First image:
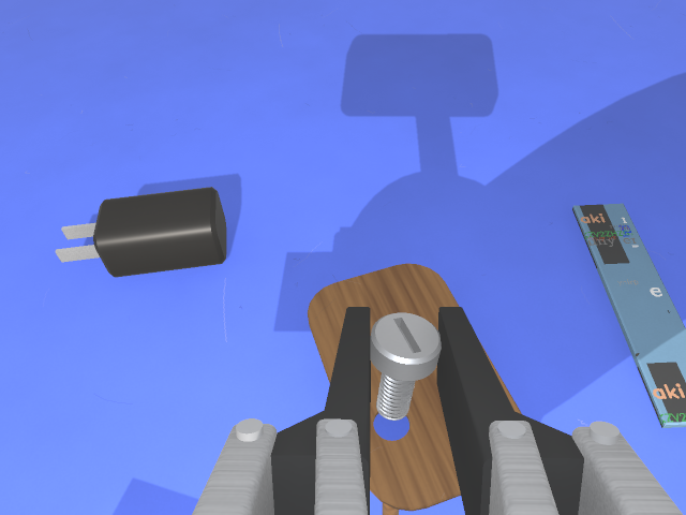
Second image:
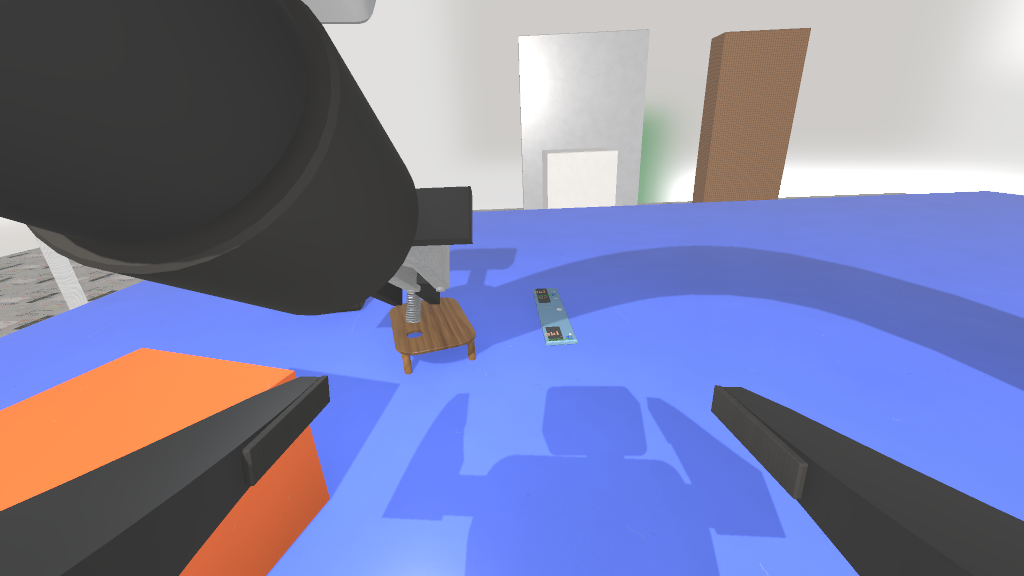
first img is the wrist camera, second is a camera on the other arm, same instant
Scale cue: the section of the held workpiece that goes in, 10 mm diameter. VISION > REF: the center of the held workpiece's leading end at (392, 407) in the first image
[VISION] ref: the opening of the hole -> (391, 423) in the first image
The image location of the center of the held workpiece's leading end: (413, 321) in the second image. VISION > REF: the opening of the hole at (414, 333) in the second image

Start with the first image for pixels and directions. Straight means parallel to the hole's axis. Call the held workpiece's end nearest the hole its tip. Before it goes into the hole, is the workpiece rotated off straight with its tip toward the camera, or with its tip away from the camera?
It's rotated with its tip toward the camera.

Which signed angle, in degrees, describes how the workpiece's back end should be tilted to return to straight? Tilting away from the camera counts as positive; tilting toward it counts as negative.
-12°

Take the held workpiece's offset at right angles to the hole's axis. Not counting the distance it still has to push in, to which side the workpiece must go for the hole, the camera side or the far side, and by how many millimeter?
To the camera side, 1 mm.

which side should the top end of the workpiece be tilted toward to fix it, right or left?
left
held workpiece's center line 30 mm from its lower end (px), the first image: (406, 335)
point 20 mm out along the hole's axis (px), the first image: (393, 391)
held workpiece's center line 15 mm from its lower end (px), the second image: (413, 299)
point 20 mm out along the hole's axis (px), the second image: (410, 306)
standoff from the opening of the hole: 0.009 m
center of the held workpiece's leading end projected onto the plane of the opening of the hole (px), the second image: (414, 333)
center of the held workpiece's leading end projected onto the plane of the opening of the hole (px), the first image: (391, 421)

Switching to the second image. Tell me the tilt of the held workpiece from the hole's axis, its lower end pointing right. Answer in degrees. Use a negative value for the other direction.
-10

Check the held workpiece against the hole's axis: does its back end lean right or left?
right
